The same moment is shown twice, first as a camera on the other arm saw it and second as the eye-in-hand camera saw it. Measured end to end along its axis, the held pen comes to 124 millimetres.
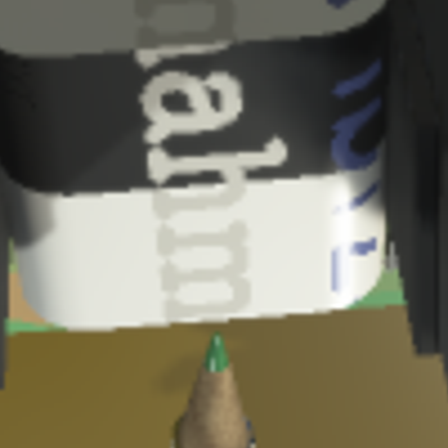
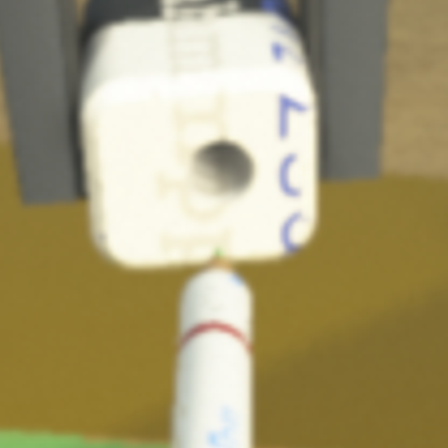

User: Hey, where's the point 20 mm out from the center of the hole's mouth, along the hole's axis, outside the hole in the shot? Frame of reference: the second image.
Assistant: (231, 247)
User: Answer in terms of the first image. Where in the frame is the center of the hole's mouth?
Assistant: (228, 210)
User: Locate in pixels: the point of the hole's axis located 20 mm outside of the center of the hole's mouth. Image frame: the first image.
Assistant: (236, 346)
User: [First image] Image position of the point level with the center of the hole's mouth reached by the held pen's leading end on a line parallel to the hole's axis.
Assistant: (207, 205)
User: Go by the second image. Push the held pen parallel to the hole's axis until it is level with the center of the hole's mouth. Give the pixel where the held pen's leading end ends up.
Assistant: (208, 178)
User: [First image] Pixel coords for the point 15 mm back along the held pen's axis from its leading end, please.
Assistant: (213, 436)
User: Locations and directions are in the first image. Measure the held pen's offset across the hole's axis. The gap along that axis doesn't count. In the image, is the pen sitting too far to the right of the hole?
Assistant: No
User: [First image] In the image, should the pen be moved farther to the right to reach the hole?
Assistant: Yes
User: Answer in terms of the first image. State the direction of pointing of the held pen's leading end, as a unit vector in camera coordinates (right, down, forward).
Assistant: [0.01, -0.73, -0.68]
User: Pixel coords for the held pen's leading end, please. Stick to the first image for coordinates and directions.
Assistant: (217, 335)
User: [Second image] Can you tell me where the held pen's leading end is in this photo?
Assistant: (217, 249)
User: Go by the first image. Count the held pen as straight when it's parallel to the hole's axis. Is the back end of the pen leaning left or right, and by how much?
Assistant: Left, 4.2°
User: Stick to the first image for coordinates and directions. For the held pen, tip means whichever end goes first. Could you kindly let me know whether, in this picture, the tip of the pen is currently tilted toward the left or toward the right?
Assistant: The tip is tilted toward the right.
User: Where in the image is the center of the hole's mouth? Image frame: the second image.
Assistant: (221, 172)
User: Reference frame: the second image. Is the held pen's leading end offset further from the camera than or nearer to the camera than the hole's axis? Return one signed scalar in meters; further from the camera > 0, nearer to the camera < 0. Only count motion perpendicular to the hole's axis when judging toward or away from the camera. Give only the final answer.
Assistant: 0.0005
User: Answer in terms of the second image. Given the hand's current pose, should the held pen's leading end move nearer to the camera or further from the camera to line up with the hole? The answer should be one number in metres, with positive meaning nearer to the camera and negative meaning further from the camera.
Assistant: 0.0005
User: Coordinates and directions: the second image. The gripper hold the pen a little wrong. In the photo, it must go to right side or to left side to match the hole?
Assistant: Right side
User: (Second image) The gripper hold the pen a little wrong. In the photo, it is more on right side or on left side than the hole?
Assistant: Left side
